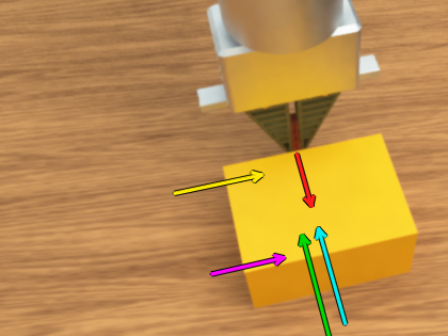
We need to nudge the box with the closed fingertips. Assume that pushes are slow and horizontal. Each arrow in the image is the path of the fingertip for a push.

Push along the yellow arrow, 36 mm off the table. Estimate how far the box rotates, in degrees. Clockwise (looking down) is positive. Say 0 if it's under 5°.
17
